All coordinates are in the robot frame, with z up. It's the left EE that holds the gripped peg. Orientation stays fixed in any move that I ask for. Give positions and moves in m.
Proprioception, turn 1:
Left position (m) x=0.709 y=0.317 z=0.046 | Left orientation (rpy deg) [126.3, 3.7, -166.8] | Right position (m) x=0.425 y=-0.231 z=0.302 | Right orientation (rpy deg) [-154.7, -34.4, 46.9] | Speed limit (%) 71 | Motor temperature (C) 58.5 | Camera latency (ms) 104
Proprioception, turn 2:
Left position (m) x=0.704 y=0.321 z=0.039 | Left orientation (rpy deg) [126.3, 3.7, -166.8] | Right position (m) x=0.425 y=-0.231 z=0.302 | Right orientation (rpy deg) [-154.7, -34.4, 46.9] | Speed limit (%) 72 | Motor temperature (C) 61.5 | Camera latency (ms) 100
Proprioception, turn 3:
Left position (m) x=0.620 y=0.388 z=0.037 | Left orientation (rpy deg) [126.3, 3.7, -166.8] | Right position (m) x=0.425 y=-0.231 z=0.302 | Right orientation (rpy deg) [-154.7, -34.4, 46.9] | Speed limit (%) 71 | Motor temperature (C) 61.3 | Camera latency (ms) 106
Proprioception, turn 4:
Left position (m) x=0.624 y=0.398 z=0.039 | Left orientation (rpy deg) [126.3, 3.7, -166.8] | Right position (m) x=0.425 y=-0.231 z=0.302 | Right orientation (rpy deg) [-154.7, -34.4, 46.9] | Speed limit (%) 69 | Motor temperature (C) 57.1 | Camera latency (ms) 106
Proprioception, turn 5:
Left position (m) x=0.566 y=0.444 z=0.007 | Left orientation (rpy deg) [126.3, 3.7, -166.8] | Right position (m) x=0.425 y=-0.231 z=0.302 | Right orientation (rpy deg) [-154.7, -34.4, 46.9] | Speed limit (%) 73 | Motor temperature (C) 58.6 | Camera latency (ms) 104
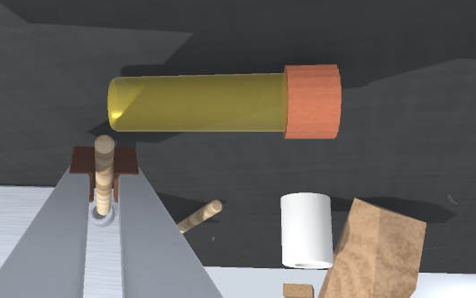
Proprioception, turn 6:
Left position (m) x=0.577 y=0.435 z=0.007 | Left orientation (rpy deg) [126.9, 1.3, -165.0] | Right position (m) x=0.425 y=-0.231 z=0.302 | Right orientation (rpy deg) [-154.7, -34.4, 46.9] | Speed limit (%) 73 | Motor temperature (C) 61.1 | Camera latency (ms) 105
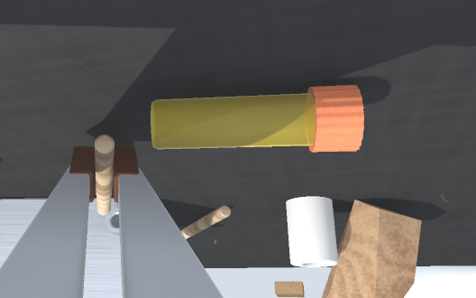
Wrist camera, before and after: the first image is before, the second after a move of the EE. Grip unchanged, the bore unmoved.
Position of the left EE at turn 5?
x=0.566 y=0.444 z=0.007

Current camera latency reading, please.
105 ms

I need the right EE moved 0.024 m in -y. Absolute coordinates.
x=0.425 y=-0.255 z=0.302
